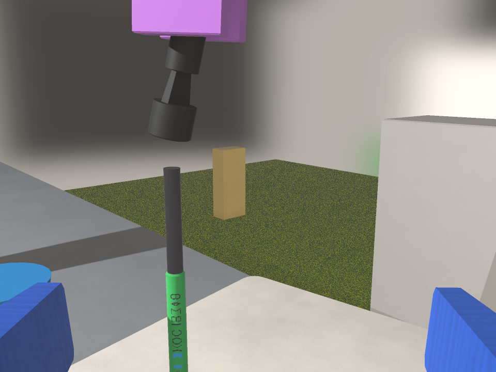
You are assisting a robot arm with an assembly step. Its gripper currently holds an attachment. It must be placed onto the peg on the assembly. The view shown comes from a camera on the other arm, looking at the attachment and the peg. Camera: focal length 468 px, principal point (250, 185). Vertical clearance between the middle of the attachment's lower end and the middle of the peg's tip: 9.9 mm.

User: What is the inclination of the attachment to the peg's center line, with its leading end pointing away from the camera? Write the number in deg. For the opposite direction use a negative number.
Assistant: 5
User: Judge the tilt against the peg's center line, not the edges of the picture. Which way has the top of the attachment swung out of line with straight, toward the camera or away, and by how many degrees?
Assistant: Toward the camera, 5°
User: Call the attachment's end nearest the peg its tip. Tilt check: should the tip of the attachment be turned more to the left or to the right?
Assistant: right
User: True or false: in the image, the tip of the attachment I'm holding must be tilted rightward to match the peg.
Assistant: True
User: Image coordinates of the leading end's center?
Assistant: (169, 136)
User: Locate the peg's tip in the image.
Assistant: (171, 168)
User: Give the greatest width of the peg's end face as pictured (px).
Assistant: 17 px
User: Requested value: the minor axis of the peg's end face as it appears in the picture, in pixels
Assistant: 3 px
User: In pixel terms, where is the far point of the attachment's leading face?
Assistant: (169, 131)
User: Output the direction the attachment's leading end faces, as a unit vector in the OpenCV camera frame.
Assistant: [-0.23, 0.94, 0.26]
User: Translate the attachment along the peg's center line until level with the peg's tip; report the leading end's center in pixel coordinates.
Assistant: (170, 169)
